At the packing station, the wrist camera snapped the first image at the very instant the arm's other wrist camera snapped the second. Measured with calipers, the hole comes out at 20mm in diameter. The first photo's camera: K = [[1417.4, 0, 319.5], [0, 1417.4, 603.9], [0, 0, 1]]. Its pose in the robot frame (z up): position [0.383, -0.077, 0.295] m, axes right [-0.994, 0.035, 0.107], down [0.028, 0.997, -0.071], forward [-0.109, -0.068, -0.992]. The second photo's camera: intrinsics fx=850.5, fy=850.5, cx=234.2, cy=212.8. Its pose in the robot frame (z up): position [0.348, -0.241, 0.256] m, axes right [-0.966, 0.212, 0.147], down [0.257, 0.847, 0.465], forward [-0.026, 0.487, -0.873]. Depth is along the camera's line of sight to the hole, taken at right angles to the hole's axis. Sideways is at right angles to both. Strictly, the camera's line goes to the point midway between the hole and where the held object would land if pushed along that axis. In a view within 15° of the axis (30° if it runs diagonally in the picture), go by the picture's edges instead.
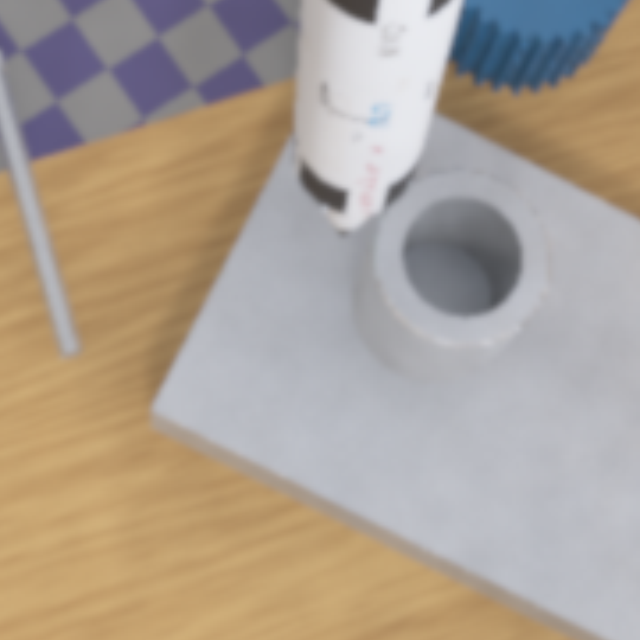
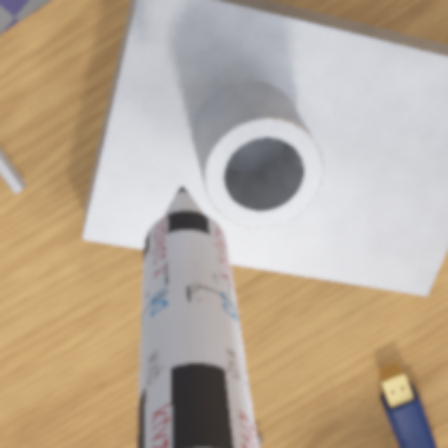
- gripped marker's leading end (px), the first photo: [342, 230]
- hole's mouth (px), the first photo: [463, 256]
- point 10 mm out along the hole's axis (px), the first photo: [476, 236]
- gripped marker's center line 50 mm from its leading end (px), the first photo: [367, 81]
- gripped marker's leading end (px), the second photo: [182, 189]
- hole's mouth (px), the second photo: [264, 175]
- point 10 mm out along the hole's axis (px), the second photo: [272, 193]
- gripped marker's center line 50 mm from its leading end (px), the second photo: [188, 305]
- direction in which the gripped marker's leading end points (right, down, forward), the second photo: [-0.08, -0.45, 0.89]
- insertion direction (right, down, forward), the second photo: [-0.15, -0.46, 0.87]
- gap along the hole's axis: 2.7 mm
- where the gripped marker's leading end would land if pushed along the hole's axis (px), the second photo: [181, 184]
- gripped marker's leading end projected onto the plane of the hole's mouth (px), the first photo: [340, 236]
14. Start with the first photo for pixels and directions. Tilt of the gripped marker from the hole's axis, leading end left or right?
right
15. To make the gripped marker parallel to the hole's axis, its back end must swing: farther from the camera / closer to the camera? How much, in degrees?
0°
